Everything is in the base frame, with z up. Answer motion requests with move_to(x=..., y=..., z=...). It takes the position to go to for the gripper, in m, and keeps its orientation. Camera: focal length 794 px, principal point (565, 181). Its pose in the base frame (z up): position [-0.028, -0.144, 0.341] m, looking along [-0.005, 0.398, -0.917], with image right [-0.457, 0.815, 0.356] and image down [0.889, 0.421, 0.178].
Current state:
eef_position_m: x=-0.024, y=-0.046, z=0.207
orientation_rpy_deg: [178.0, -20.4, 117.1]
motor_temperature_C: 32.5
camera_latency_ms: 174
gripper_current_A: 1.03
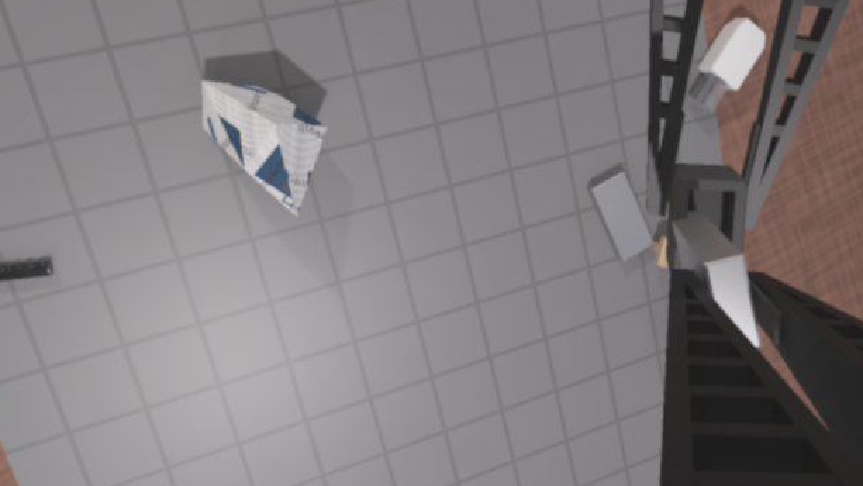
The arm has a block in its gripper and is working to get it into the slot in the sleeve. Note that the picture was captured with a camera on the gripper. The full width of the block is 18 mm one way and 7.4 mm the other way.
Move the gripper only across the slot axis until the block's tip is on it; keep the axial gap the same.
move_to(x=-0.028, y=-0.043, z=0.209)
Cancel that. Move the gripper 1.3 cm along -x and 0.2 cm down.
move_to(x=-0.037, y=-0.046, z=0.205)
